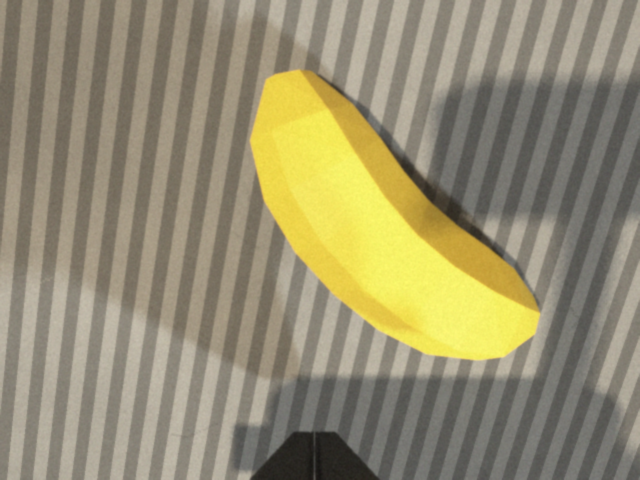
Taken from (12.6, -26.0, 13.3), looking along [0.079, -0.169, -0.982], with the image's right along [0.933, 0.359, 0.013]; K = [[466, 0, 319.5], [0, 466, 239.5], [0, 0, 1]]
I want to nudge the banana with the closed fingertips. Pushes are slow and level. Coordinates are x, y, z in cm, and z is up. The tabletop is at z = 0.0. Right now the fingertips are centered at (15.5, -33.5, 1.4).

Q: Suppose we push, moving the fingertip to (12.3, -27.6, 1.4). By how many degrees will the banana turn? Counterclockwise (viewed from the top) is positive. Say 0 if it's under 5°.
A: -13
